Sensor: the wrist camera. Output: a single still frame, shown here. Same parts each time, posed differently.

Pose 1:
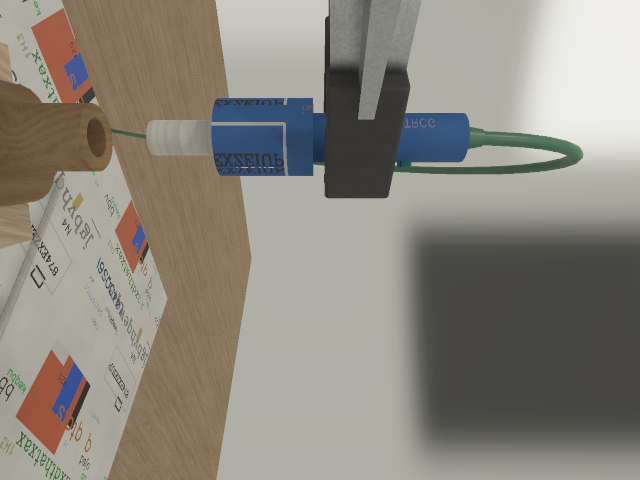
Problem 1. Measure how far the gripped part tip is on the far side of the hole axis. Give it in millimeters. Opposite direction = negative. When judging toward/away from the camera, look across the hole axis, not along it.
0.0

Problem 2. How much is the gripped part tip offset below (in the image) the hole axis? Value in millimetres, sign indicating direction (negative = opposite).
0.0

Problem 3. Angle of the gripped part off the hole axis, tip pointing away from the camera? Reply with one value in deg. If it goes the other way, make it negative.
0.0
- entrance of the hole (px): (97, 137)

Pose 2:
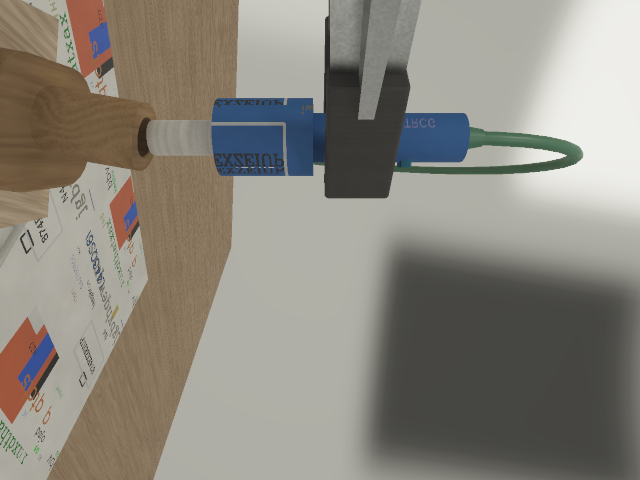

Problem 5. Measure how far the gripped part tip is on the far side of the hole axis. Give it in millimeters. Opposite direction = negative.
1.6

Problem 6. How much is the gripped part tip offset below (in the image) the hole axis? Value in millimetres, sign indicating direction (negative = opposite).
-0.3

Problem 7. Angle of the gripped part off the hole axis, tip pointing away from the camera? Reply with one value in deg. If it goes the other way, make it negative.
0.8
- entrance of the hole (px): (145, 137)

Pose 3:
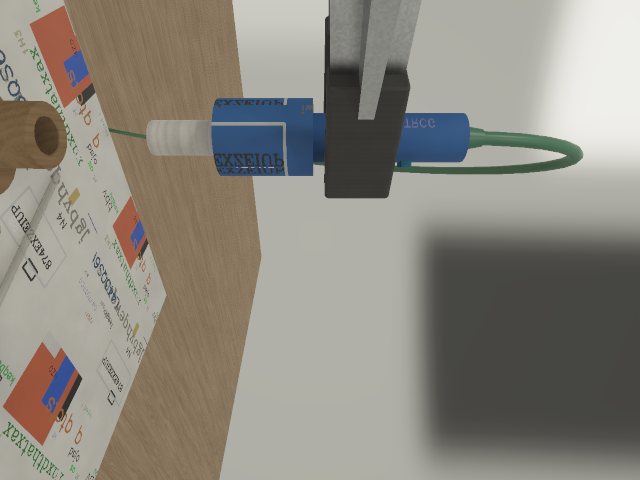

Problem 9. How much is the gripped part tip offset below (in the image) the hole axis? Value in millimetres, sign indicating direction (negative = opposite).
0.0

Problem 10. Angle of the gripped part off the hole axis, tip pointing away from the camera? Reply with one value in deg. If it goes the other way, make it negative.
-1.9
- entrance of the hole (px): (47, 135)

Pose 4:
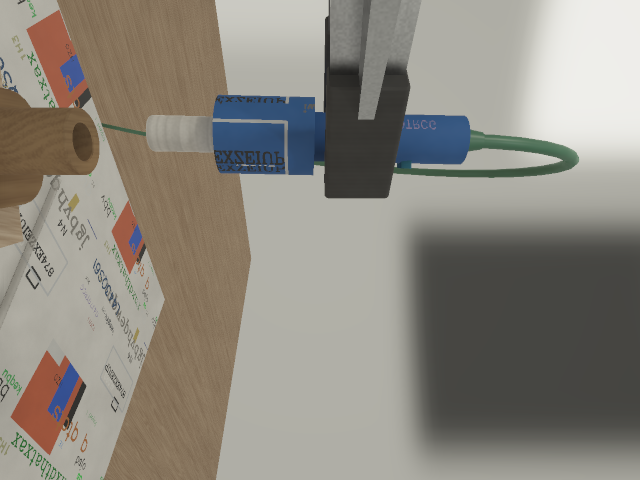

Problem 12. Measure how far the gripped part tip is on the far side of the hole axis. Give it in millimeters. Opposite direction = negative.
-2.3

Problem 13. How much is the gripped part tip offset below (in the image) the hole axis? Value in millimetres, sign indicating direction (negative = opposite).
-2.5

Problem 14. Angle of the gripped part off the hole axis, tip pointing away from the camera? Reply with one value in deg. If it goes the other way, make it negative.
-1.1
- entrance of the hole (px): (83, 141)

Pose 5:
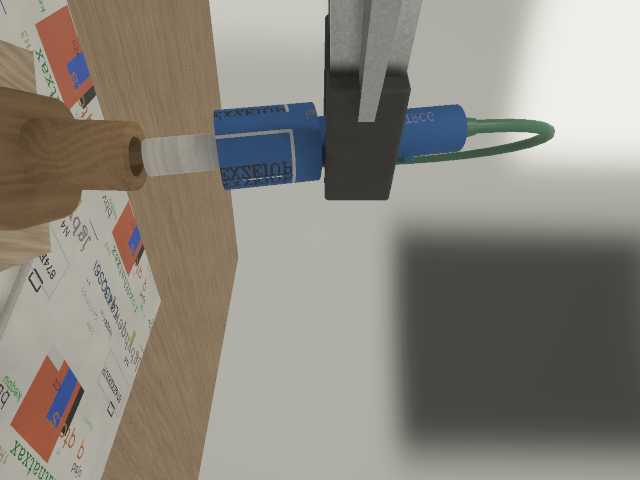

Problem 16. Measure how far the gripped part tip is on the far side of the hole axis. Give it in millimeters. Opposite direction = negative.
-3.9

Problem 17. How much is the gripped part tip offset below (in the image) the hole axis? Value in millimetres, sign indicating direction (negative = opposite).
0.3

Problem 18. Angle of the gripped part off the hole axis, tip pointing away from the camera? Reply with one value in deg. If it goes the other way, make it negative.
-7.2
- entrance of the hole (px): (136, 156)
